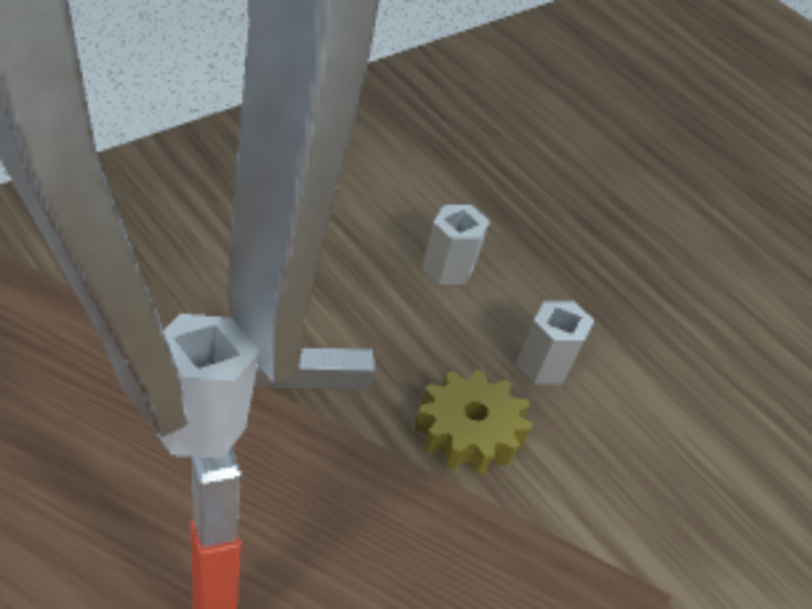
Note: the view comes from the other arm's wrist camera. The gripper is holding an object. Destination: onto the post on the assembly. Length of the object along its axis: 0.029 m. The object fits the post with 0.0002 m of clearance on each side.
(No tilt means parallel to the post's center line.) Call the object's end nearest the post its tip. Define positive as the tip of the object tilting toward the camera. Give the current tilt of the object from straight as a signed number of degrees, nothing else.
5
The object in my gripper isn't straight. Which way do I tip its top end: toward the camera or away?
Toward the camera.
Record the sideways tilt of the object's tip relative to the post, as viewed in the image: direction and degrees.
Left, 6°
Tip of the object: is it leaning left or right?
Left.
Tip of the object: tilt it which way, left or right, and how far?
6° to the right
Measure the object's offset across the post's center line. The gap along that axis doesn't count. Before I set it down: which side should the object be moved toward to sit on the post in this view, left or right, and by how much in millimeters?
Right, 5.6 millimeters
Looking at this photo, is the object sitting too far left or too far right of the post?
It's sitting too far left.
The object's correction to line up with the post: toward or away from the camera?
Toward
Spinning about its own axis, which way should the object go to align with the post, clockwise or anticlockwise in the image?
It should go clockwise.
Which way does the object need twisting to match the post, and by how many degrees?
Clockwise, 16°
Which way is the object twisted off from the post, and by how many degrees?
Counterclockwise, 16°
